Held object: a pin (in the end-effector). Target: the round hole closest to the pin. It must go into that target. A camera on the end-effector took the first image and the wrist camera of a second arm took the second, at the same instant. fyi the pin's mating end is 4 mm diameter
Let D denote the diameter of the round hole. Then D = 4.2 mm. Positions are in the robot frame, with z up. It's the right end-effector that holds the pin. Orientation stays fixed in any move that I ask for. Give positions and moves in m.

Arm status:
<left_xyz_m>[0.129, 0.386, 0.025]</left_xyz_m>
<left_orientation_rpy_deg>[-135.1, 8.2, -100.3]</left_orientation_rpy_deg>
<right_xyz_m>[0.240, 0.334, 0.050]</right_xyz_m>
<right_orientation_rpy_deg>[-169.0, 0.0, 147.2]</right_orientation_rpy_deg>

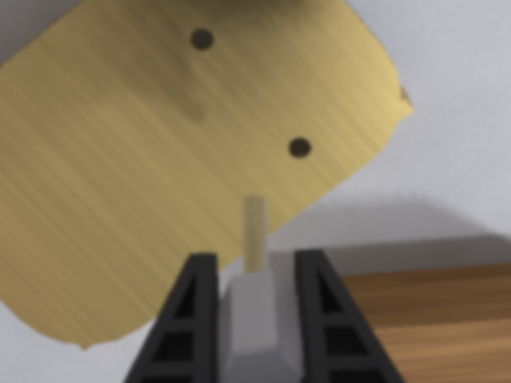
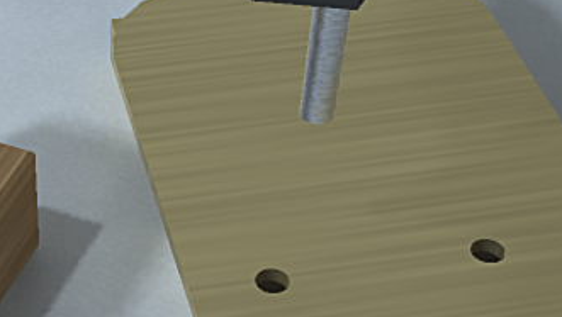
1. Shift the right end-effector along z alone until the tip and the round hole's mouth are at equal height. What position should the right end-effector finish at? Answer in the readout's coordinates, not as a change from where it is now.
[0.240, 0.334, 0.030]
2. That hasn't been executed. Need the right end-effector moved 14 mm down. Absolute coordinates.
[0.240, 0.334, 0.036]
